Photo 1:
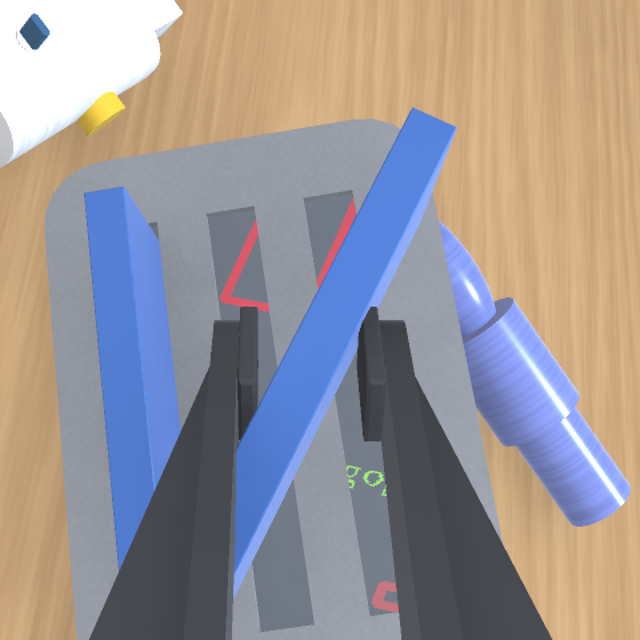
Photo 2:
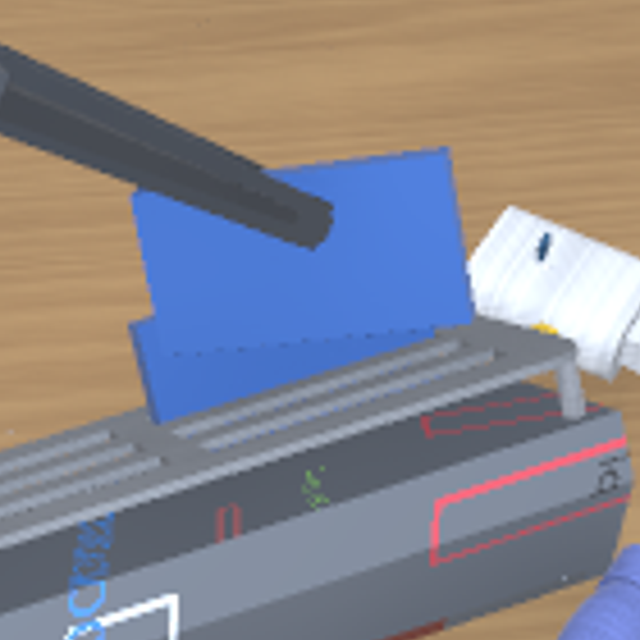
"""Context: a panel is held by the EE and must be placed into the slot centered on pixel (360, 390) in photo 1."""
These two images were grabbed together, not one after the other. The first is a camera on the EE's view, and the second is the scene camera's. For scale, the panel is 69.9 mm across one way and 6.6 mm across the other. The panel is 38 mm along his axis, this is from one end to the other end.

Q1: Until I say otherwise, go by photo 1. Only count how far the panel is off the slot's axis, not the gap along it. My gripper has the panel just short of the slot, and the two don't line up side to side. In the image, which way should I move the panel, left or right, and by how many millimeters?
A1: Right, 8 mm

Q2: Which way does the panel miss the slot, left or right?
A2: left

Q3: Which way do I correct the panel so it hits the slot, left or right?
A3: right

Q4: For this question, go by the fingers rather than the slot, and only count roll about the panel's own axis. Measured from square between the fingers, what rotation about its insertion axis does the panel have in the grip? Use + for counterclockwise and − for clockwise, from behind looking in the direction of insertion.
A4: -27°

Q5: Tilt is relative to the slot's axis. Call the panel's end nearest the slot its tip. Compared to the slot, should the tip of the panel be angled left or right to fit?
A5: Right.

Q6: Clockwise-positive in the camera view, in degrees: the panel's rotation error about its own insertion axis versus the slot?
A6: 35°

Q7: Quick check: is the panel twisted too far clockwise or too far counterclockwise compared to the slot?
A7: clockwise

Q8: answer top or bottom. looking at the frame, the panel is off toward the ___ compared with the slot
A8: bottom
